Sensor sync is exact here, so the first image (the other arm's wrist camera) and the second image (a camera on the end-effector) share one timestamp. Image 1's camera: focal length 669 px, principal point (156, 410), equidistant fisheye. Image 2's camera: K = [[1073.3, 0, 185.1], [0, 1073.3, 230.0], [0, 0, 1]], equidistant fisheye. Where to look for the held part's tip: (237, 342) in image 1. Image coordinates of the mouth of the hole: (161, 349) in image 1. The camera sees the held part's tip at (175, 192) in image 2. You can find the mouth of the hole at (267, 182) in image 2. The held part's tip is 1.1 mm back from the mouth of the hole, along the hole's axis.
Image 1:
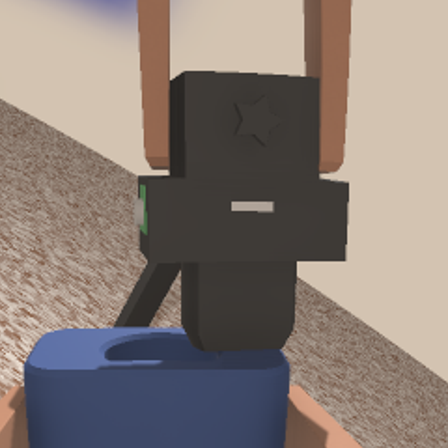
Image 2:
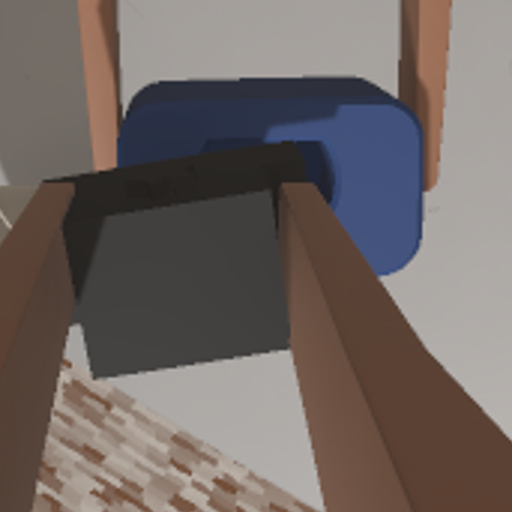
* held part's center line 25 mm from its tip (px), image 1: (239, 219)
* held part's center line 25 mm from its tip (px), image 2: (177, 229)
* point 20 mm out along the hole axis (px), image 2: (278, 209)
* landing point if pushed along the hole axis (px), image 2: (175, 191)
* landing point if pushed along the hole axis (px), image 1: (237, 347)
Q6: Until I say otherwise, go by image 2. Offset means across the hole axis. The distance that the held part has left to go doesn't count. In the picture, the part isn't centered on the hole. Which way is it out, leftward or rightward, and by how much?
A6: Leftward, 15.4 mm
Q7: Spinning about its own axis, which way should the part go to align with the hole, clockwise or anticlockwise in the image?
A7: It should go clockwise.
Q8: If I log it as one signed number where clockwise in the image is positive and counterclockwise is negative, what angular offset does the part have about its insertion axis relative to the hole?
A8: -7°
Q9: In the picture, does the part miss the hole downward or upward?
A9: It misses downward in the picture.
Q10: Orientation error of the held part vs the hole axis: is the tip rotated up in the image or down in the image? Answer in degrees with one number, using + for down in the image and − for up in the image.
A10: 0
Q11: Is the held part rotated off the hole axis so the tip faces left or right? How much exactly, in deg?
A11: 1° left
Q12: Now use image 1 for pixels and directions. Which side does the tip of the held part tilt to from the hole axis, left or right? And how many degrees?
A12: 1° right
